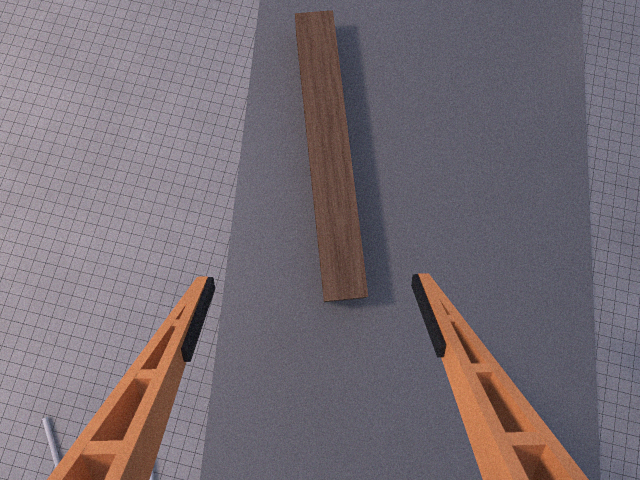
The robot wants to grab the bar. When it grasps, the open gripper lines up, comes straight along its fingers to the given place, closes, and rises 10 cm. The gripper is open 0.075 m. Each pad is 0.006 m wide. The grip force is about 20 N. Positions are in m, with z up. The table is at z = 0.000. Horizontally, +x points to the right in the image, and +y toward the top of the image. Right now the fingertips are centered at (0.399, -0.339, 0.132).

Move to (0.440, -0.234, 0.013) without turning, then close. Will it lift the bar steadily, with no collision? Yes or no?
No

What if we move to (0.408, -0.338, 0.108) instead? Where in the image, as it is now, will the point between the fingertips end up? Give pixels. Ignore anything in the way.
(335, 283)

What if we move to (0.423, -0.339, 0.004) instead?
(349, 297)

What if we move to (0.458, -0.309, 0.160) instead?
(495, 182)

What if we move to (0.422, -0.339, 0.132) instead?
(373, 281)

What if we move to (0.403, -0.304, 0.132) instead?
(324, 191)

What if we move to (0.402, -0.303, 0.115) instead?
(322, 201)

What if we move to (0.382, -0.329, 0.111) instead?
(275, 260)
